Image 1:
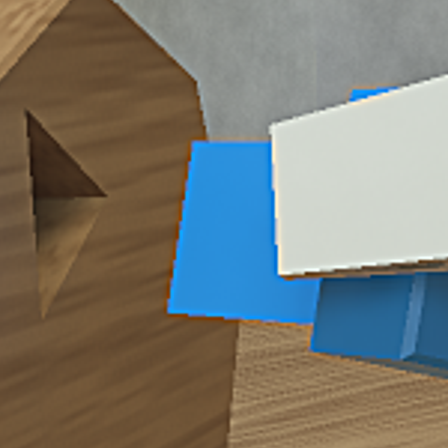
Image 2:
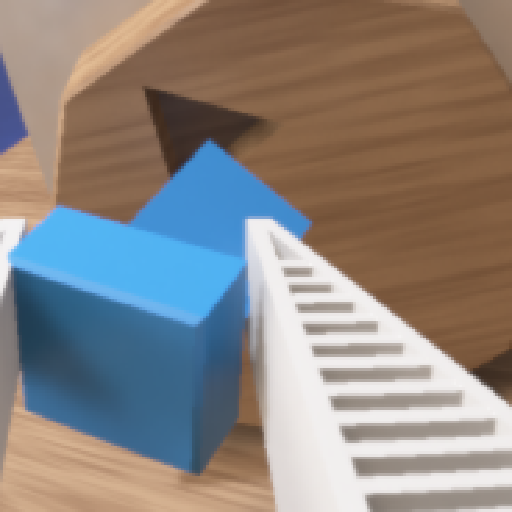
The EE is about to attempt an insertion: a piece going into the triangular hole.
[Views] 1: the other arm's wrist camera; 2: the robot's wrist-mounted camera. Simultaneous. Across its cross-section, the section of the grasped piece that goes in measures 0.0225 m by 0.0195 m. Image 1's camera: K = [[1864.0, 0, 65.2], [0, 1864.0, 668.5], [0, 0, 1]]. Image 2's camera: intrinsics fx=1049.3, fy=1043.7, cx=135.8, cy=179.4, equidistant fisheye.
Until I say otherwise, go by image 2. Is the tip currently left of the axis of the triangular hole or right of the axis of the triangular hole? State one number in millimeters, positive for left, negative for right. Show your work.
Tip at x=244, y=200, triangular hole at x=202, y=142
Gap along the axis ≈ 18.6 mm
Pushed straight in, it lands at x=245, y=157
Its miss has a component of 43.6 px right
Scale that way ≈ 5.26 px/mm
Offset = 43.6 / 5.26 = 8.3 mm
=> -8.3

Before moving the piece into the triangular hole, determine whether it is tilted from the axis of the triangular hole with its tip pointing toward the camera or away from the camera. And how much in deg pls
Toward, 7°

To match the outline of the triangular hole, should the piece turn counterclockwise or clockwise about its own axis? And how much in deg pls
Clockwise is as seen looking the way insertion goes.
Counterclockwise, 17°

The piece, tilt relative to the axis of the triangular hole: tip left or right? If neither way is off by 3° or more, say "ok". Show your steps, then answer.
Tip at x=244, y=200
30 mm back along its center line: x=166, y=295
If it were straight, that would be at x=242, y=290
The difference has a component of 76.2 px left
At about 6.61 px/mm, that's 76.2 / 6.61 = 11.5 mm
Its rear end leans asin(11.5 / 30) = 23° that way, so its tip points right
=> Right

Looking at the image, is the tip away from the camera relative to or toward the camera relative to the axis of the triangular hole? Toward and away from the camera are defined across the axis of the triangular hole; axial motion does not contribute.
Away

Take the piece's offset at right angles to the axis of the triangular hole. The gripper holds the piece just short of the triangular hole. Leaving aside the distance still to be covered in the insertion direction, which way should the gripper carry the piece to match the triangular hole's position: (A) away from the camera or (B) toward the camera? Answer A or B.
B
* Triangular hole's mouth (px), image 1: x=59, y=209
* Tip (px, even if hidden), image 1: x=207, y=236
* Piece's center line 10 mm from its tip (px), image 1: x=261, y=238
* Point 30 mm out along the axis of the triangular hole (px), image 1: x=267, y=202
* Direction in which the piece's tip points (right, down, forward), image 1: [-0.65, -0.20, 0.73]
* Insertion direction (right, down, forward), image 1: [-0.90, -0.08, 0.43]
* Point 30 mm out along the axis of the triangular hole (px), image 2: x=194, y=214
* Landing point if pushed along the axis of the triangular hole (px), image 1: x=84, y=239

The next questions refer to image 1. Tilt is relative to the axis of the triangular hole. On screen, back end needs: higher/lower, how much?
Higher, 2°

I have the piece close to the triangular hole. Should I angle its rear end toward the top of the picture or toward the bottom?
Top
